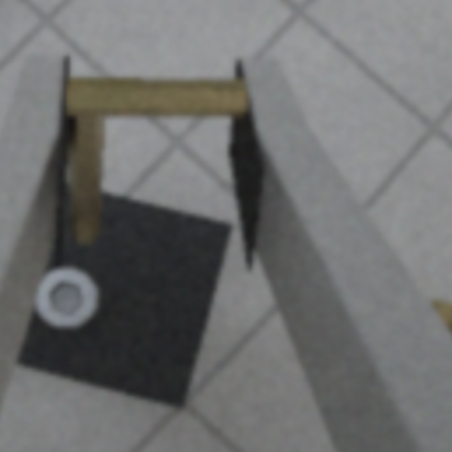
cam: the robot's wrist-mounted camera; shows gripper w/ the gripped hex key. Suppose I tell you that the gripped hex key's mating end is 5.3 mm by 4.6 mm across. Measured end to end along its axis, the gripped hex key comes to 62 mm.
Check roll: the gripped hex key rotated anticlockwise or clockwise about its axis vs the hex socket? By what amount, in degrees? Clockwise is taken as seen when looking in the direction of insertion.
Can't tell exactly from this view: somewhere between 5° anticlockwise and 36° anticlockwise. I'd look again from closer, or from another side.
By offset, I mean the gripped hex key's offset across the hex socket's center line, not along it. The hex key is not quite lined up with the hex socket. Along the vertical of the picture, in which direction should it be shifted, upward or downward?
Downward
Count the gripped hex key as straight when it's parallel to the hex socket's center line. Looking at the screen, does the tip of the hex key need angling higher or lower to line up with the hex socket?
Higher
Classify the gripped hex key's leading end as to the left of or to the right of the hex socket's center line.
Right
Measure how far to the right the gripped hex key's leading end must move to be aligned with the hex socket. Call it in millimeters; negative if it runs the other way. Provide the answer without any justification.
-4.2
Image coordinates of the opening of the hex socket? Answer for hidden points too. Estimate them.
(65, 297)
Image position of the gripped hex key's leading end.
(84, 232)
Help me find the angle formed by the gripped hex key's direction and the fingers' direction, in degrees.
54°
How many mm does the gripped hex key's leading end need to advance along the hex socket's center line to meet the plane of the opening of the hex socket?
Can't tell exactly from nearly end-on: roughly 0 to 18 mm. A side view would settle it.
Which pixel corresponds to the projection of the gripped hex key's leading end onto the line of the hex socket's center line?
(61, 296)
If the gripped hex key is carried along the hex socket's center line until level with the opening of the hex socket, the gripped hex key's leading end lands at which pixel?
(87, 237)
